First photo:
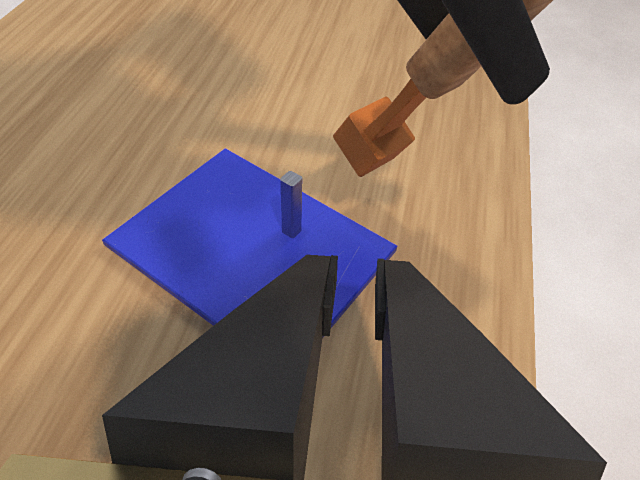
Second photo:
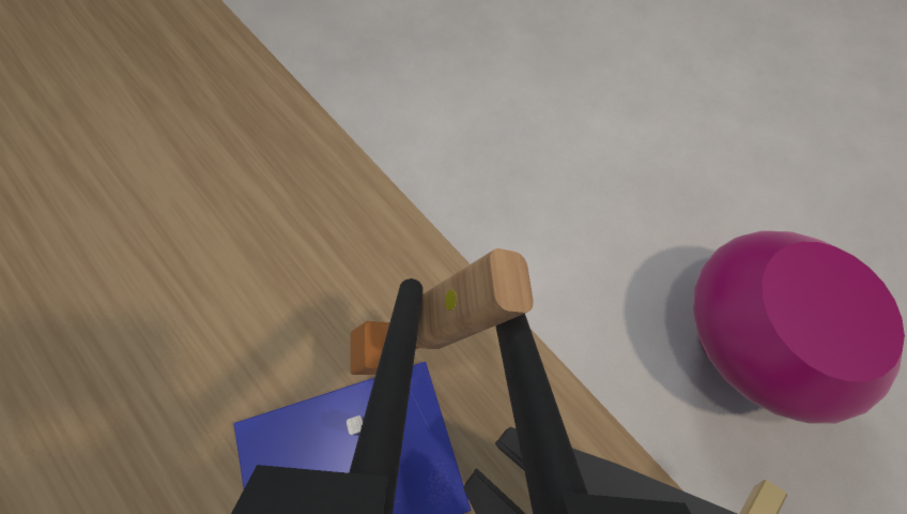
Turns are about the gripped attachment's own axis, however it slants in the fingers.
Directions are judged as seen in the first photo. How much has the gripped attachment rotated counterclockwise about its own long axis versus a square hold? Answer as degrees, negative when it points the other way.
11
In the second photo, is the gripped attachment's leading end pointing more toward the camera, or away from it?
away
